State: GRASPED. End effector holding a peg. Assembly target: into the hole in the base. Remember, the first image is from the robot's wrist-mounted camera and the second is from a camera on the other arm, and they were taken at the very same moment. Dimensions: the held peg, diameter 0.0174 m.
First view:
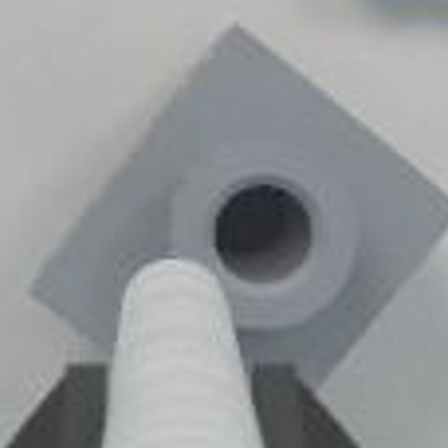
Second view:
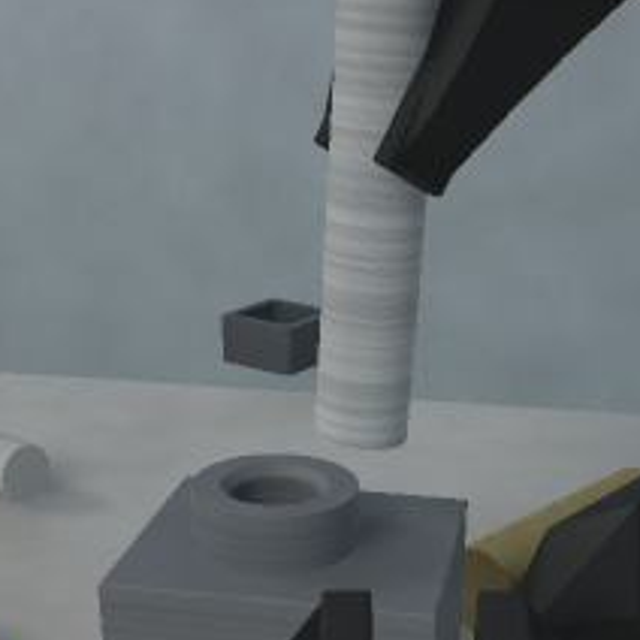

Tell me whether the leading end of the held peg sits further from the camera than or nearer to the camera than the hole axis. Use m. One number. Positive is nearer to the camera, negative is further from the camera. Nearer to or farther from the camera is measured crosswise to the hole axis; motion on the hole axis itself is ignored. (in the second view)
0.010
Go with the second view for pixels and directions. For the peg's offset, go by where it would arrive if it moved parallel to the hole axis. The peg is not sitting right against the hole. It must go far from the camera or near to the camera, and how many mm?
Far from the camera, by 10 mm.
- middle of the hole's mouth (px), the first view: [264, 236]
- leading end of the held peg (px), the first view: [174, 310]
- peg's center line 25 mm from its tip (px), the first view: [176, 351]
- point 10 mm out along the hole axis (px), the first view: [270, 244]
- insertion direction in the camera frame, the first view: [0.00, -0.22, 0.98]
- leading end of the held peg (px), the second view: [360, 435]
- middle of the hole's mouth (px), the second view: [275, 483]
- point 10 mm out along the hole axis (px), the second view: [274, 436]
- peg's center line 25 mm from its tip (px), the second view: [369, 304]
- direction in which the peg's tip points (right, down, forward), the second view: [-0.07, 0.90, 0.42]
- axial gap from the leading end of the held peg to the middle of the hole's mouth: 0.014 m
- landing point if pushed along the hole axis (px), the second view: [359, 504]
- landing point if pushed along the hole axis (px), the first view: [172, 294]
